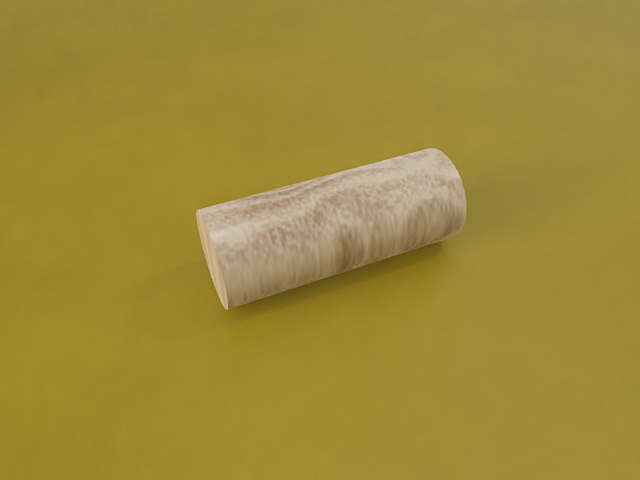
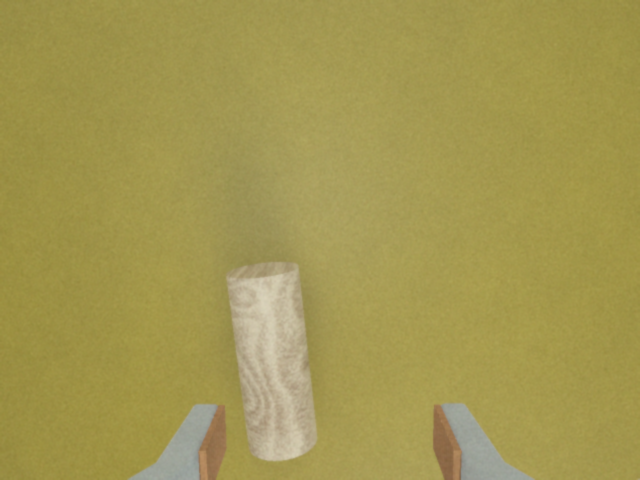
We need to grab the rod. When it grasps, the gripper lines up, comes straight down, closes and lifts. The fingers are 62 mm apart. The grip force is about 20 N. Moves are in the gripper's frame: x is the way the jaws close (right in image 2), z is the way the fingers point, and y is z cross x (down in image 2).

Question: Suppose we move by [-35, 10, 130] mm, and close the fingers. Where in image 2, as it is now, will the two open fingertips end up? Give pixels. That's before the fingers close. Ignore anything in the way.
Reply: [208, 323] and [321, 322]

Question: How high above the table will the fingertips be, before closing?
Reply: 20 mm

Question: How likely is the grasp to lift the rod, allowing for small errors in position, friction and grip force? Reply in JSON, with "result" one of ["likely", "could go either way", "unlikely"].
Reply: {"result": "likely"}
